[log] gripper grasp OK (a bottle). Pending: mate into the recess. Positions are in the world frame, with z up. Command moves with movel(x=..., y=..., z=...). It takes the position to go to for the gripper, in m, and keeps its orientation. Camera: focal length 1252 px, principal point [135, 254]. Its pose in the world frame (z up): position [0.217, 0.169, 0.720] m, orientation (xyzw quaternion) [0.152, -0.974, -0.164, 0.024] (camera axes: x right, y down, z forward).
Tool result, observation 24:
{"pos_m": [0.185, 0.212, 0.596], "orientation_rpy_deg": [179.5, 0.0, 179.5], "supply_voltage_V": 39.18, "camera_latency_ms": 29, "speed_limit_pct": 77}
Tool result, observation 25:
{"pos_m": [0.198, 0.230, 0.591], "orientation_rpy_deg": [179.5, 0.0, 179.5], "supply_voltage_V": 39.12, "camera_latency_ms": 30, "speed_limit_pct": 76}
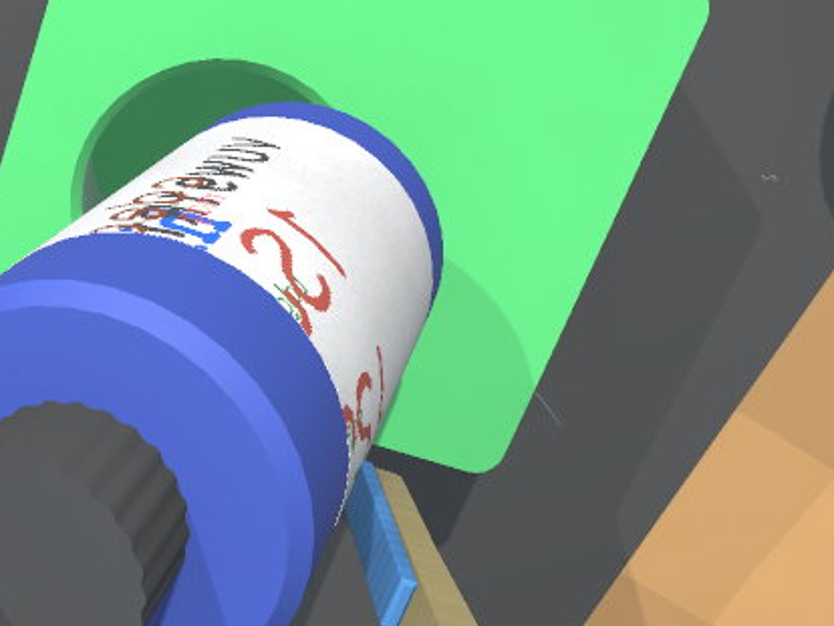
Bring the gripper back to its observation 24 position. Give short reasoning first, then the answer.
Now at [0.198, 0.230, 0.591]
Move by [-0.013, -0.018, 0.005]
x: 0.198 - 0.013 = 0.185
y: 0.230 - 0.018 = 0.212
z: 0.591 + 0.005 = 0.596
Final answer: movel(x=0.185, y=0.212, z=0.596)
